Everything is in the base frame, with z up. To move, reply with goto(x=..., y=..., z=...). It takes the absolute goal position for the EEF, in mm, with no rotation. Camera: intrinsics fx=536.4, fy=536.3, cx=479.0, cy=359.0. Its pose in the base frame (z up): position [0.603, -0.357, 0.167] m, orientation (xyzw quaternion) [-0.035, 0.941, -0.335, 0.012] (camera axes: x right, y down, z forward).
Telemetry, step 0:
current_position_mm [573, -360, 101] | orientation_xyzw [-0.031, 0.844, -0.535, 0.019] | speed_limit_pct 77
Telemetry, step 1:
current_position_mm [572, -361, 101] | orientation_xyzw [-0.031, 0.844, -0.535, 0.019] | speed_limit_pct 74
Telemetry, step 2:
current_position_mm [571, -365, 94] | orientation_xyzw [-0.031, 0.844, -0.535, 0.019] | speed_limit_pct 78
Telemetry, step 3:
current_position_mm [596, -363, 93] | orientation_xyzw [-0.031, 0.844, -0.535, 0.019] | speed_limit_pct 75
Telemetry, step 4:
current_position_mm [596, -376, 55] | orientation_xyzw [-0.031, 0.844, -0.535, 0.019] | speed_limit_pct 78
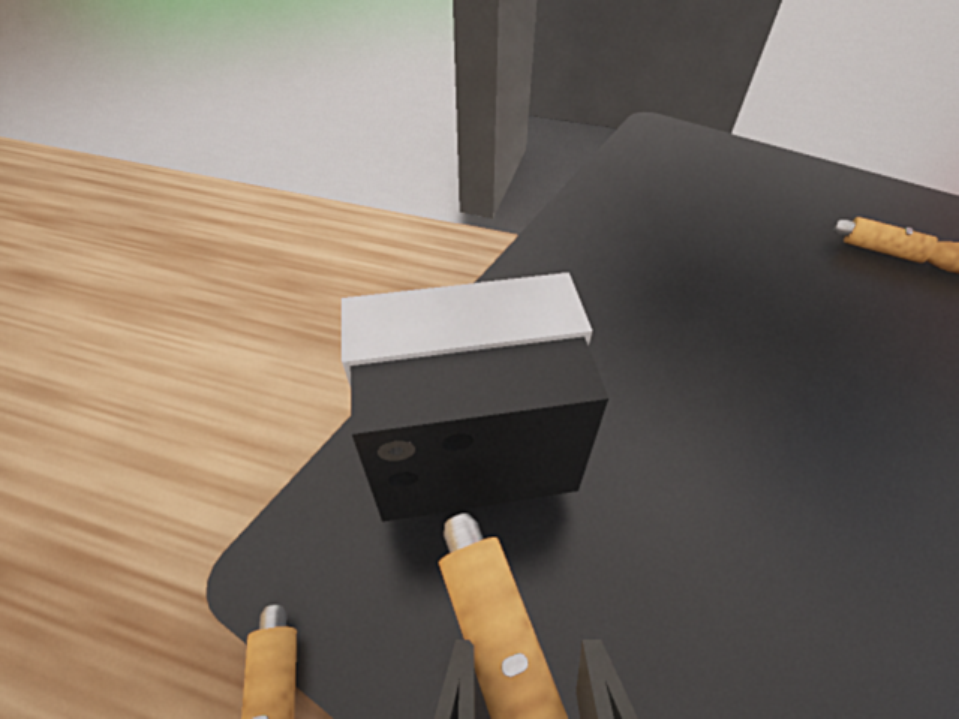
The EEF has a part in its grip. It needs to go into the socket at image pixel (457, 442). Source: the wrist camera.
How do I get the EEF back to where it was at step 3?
goto(x=596, y=-363, z=93)
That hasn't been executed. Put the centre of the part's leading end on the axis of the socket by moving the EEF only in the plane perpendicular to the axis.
goto(x=593, y=-377, z=44)
